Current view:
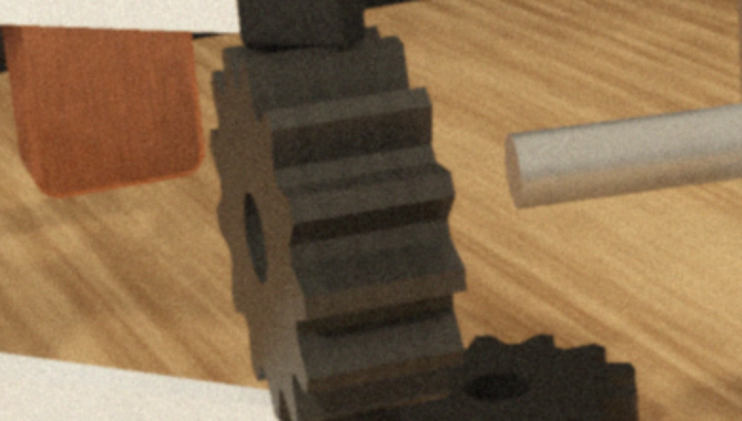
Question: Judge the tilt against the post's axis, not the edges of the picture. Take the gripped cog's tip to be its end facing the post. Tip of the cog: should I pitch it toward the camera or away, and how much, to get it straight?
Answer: Toward, 7°
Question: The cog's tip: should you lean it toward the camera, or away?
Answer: toward
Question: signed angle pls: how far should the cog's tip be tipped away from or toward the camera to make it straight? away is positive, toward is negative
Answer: -7°
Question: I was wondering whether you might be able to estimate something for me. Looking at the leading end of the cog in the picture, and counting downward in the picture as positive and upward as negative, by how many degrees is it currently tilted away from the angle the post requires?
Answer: -2°
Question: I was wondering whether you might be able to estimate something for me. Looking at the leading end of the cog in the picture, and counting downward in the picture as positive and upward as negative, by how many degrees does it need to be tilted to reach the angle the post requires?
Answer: +2°
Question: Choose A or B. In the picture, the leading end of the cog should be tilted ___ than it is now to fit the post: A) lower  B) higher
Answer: A
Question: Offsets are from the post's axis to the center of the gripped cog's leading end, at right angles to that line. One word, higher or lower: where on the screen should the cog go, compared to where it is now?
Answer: higher
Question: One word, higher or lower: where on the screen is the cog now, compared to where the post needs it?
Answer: lower
